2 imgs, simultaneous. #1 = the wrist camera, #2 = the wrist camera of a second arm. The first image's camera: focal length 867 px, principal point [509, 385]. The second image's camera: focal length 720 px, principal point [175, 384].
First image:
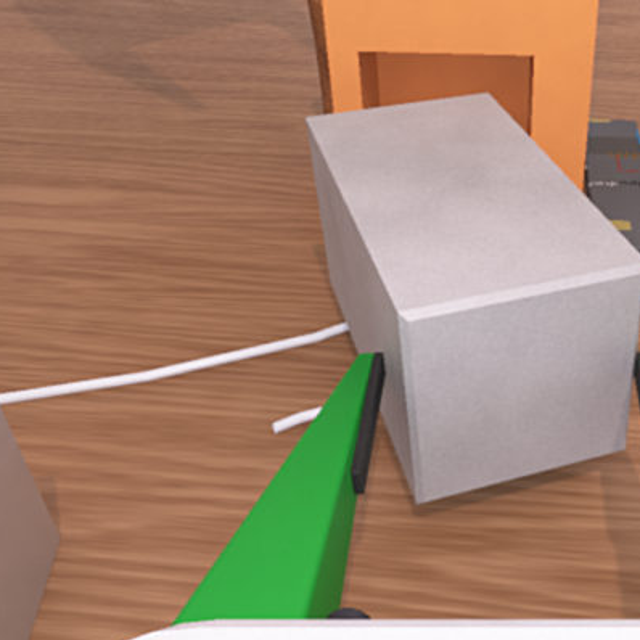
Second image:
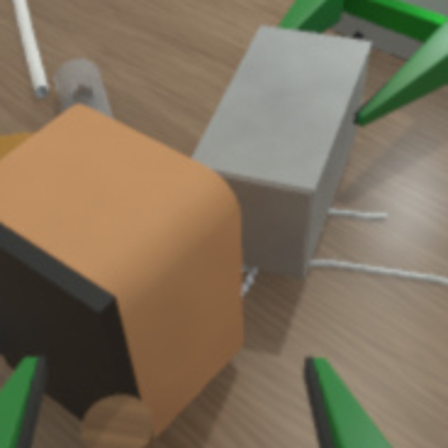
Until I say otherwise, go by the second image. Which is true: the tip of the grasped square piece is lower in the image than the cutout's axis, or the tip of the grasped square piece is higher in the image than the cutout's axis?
lower
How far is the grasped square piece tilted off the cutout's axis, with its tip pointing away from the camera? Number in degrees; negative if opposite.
-11
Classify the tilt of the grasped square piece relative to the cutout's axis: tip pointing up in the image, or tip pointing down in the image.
down
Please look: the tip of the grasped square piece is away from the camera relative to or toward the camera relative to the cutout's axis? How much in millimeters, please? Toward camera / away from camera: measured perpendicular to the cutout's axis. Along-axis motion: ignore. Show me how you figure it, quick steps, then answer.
The second image: tip at [248, 227], cutout at [172, 268]
The first image: tip at [405, 188], cutout at [447, 137]
Let g be the gap along the axis, d the offset away from the second image's camera, and s the offset downward in the second image
s ≈ 7.4 mm
In the second image it looks 28.4 mm out along the axis: 0.89 g - 0.46 d + 0.01 s = 28.4
In the first image it looks 13.2 mm out along the axis: 0.4 g + 0.69 d + 0.61 s = 13.2
Solving: g = 29.5 mm, d = -4.5 mm
Answer: toward, 4.5 mm
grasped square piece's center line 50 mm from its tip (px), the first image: [470, 297]
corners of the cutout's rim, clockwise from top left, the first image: [357, 51], [534, 55], [527, 214], [371, 210]
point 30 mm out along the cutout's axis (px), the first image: [440, 189]
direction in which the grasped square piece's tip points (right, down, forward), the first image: [-0.35, -0.59, 0.73]
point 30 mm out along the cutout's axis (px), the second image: [228, 215]
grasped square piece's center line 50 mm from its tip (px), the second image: [288, 133]
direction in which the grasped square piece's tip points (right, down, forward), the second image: [-0.35, 0.80, -0.48]
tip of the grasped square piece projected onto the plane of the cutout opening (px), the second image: [191, 280]
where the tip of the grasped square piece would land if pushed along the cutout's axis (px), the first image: [415, 137]
